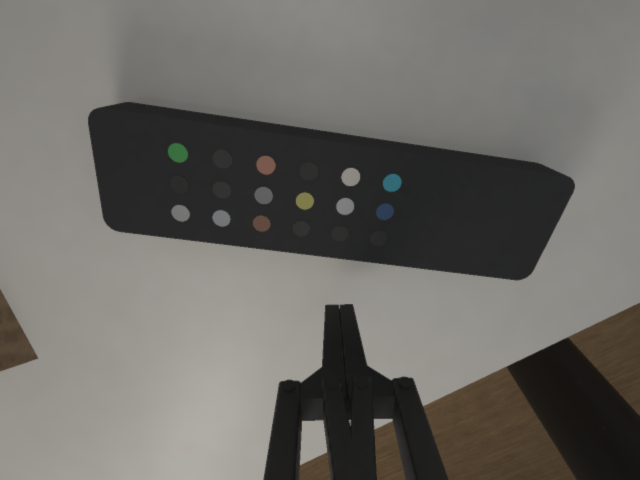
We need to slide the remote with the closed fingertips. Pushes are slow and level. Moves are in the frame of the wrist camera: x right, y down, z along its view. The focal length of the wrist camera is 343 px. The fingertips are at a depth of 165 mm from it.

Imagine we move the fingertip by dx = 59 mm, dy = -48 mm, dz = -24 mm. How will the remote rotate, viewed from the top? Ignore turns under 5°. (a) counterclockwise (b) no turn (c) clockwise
a

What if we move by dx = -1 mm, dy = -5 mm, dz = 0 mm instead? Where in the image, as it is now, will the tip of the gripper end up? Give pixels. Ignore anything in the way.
(337, 304)
